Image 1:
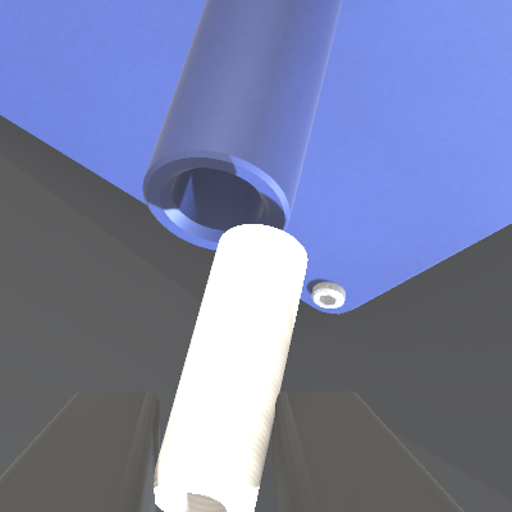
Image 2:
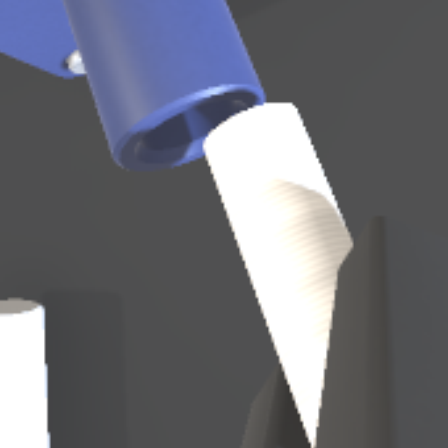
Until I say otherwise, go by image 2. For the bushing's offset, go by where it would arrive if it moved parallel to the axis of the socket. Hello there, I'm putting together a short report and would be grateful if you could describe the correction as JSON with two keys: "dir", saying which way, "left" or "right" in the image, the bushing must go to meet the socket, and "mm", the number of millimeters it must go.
{"dir": "left", "mm": 4.3}
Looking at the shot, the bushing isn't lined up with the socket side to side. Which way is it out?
Right
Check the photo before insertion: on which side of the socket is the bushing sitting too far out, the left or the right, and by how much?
The right, 4.3 mm
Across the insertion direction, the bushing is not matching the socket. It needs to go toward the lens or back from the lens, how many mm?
Back from the lens, 2.8 mm.
